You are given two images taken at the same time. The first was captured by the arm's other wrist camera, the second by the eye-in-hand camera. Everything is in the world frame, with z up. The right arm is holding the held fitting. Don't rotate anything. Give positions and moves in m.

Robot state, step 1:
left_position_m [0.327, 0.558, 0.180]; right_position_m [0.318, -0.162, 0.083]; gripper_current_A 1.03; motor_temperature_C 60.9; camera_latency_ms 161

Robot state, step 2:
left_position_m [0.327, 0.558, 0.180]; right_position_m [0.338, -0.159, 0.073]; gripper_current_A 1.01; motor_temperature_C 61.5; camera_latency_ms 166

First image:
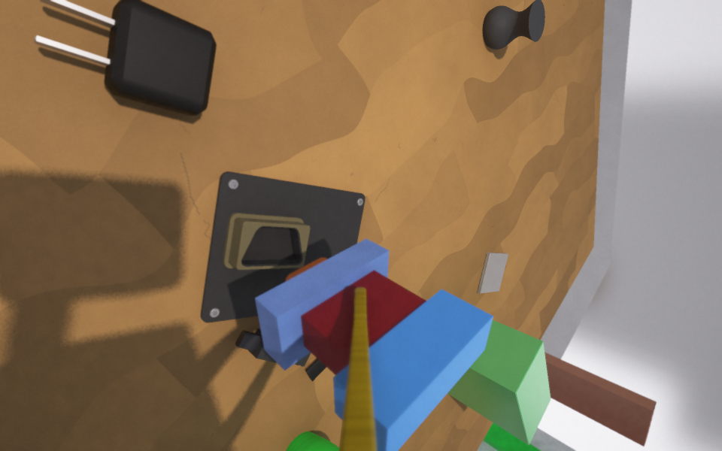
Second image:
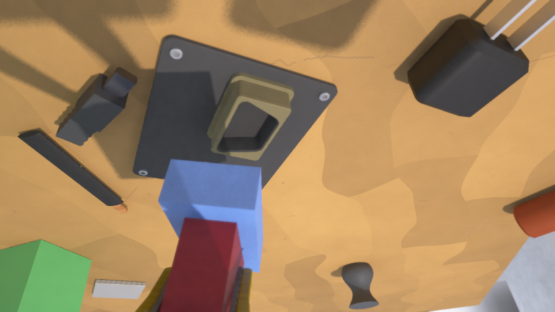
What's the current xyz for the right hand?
[0.338, -0.159, 0.073]
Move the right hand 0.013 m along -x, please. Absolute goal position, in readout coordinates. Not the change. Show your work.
Now at [0.338, -0.159, 0.073]
Move by [-0.013, 0.000, 0.000]
x: 0.338 - 0.013 = 0.325
y: -0.159 + 0.000 = -0.159
z: 0.073 + 0.000 = 0.073
Final answer: [0.325, -0.159, 0.073]
